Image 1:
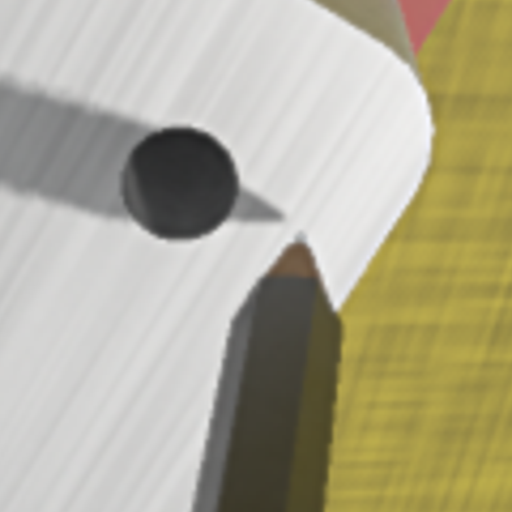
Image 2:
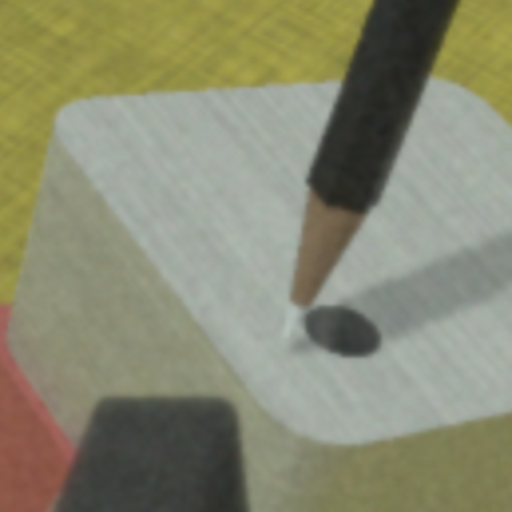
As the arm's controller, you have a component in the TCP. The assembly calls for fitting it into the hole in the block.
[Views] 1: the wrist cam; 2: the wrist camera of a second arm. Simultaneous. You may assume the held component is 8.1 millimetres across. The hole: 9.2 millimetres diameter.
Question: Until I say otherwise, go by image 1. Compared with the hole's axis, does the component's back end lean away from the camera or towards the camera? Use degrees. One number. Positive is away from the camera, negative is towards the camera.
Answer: -1

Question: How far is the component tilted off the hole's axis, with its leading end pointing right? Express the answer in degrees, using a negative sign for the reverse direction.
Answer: 5

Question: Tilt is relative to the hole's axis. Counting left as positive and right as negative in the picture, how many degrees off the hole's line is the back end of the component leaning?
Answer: 5°

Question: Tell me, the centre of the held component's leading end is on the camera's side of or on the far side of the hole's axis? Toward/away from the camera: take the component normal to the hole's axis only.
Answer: far side

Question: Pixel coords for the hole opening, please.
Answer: (180, 184)

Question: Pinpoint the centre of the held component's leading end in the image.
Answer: (301, 236)

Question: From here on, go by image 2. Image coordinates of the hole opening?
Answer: (342, 331)

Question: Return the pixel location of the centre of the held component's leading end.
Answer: (287, 335)

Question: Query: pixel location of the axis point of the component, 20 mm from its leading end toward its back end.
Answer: (346, 181)

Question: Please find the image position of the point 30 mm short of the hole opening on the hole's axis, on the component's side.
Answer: (422, 111)

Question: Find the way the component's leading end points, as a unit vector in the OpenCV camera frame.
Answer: [-0.39, 0.77, 0.51]

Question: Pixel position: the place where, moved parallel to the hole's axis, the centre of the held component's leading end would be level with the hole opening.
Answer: (280, 355)

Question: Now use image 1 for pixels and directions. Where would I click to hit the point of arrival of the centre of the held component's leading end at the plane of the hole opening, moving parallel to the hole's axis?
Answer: (299, 223)
